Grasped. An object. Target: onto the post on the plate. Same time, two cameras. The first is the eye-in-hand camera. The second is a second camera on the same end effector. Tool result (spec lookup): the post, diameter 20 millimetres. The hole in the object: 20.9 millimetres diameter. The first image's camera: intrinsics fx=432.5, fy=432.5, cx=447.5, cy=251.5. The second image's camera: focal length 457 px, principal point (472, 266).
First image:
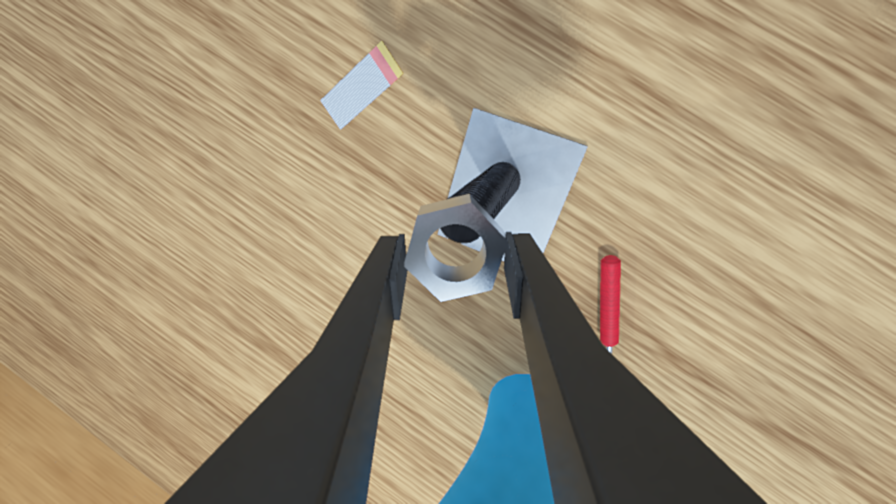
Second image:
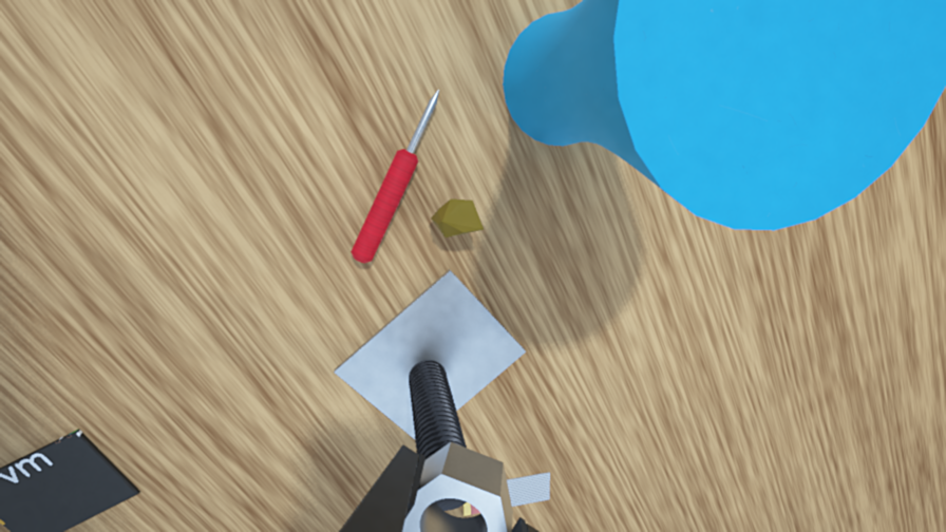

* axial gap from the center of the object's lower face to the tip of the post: 6.1 mm
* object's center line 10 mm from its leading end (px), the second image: (457, 511)
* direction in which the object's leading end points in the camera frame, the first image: [0.01, -0.30, 0.95]
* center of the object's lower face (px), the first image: (455, 240)
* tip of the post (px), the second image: (449, 490)

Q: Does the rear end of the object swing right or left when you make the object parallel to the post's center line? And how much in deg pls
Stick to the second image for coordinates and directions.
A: 17° right

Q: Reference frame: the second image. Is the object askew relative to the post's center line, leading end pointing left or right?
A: right

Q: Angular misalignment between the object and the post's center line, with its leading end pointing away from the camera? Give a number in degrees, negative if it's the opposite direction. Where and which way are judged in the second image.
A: 9

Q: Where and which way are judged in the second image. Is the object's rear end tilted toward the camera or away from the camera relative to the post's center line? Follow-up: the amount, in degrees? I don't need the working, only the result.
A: 9° toward

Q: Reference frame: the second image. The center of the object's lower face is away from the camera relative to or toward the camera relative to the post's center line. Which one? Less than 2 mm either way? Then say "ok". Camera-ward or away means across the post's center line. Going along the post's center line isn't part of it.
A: toward

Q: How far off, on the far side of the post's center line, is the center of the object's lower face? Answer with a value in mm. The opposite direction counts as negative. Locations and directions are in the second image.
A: -4.3
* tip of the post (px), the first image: (460, 220)
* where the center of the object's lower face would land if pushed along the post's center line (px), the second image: (458, 477)
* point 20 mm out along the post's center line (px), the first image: (442, 237)

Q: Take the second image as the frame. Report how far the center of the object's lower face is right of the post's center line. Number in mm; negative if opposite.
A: 4.1

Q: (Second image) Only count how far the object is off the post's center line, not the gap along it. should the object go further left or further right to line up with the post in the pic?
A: further left
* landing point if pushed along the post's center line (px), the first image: (460, 235)
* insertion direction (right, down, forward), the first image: [0.33, -0.36, 0.87]
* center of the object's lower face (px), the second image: (461, 490)

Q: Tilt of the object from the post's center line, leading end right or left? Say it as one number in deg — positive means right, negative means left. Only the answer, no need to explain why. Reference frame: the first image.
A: -19

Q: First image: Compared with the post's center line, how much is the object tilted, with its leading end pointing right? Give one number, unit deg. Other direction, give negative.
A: -19
